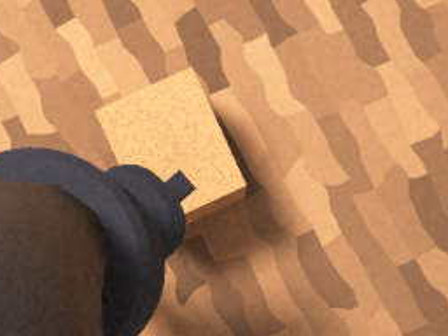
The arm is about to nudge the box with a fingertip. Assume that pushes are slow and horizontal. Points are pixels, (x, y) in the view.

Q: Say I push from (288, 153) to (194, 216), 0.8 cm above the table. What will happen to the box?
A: It slides, and turns clockwise by about 50° (seen from above).

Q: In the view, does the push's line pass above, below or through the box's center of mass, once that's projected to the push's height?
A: Below it

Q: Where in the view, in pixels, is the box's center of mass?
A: (174, 157)
